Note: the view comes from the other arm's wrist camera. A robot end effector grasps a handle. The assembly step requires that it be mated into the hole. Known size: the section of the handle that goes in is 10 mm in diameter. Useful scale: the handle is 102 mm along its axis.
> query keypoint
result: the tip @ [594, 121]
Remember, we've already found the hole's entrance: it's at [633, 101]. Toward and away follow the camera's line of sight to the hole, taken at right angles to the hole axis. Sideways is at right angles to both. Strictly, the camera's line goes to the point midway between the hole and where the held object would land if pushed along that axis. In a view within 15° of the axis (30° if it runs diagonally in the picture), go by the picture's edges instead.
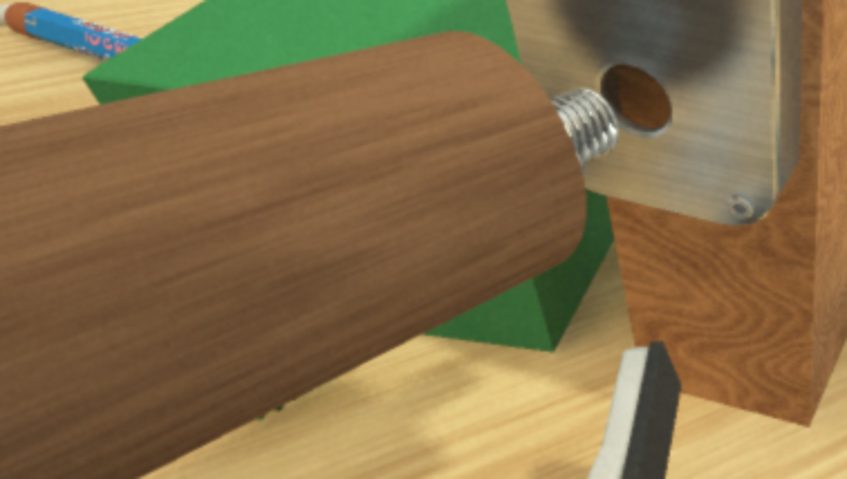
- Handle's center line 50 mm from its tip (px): [211, 258]
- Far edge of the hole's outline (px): [614, 120]
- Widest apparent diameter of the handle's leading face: 70 px
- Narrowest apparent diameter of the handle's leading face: 43 px
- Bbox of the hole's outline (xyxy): [598, 66, 668, 134]
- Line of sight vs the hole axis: 43°
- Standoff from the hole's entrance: 5.4 mm
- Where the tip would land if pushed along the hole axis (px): [612, 102]
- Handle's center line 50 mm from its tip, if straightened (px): [343, 370]
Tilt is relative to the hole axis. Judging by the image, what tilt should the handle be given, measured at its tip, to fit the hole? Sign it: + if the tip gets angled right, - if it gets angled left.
-18°
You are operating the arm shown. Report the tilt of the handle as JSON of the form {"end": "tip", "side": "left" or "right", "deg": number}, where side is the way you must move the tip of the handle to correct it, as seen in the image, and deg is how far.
{"end": "tip", "side": "left", "deg": 18}
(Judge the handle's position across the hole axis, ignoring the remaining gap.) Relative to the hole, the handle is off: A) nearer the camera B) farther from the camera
B
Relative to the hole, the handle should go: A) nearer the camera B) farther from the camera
A
